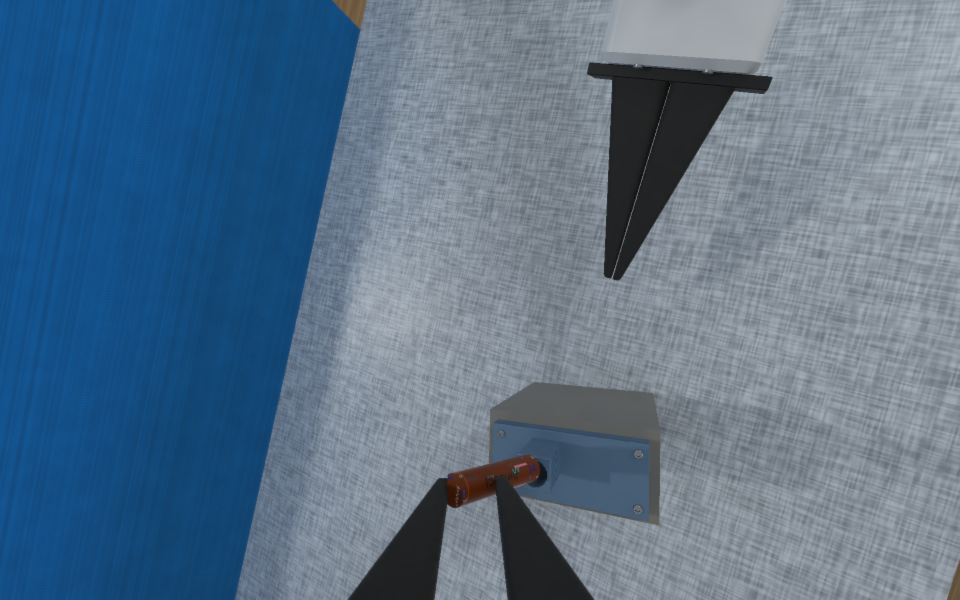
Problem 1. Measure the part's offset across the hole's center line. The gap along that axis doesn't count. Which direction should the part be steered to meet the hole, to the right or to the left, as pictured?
It should be steered to the right.

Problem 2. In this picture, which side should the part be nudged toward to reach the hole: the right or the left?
It should be nudged toward the right.

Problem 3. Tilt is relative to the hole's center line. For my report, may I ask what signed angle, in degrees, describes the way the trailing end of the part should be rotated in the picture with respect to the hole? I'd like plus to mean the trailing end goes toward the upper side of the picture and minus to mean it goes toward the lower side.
-7°

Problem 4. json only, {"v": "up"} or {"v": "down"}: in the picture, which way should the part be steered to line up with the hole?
{"v": "down"}

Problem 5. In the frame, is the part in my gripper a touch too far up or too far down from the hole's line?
up

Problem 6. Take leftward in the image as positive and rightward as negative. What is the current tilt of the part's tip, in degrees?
-19°
